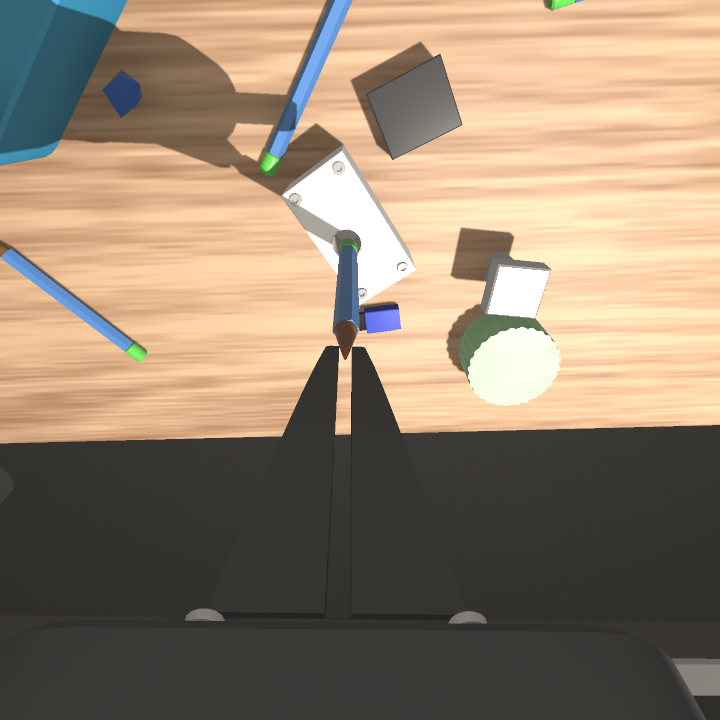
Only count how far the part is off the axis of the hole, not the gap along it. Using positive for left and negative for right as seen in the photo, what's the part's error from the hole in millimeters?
-1.0 mm
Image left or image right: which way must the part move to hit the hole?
Image left
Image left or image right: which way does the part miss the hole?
Image right
